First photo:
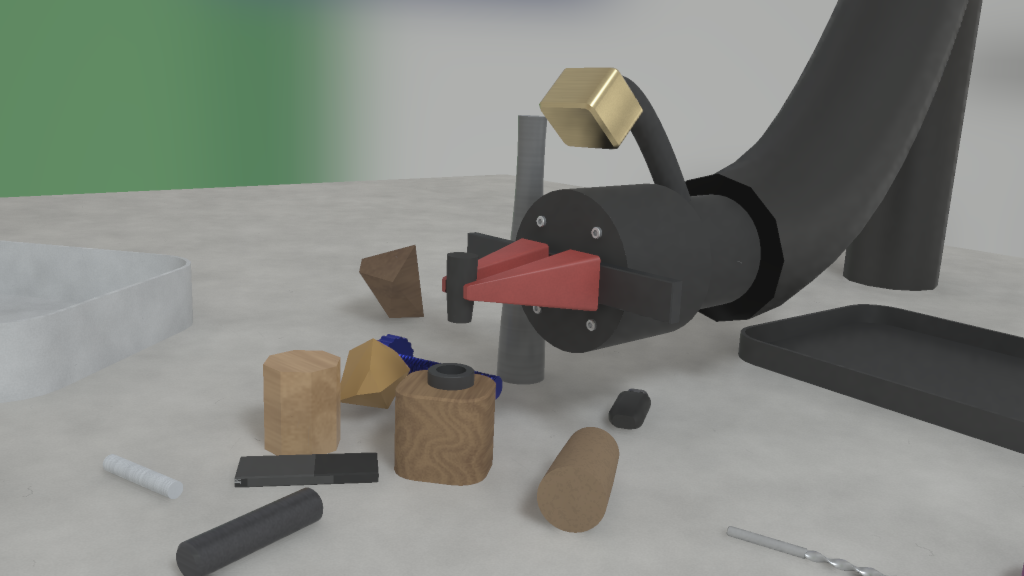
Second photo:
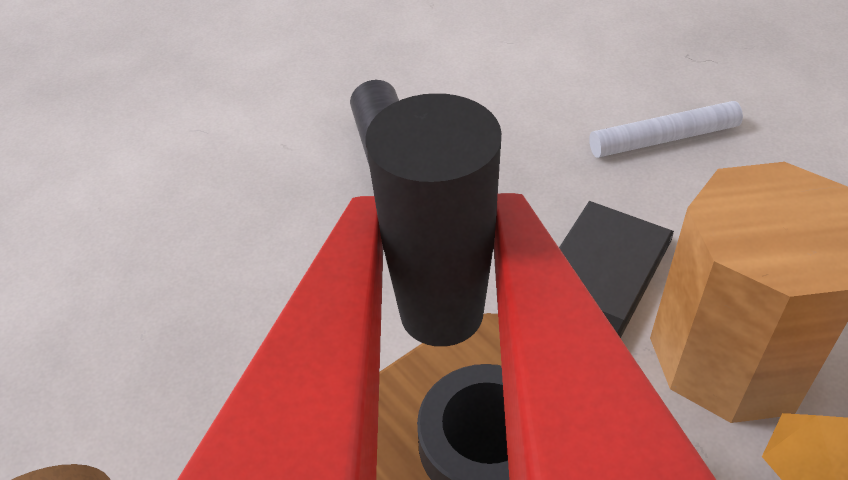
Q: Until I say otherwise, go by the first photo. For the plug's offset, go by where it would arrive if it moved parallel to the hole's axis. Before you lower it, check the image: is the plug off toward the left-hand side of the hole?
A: No
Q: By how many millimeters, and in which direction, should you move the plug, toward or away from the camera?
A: 5 mm away from the camera
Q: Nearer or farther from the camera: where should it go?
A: farther
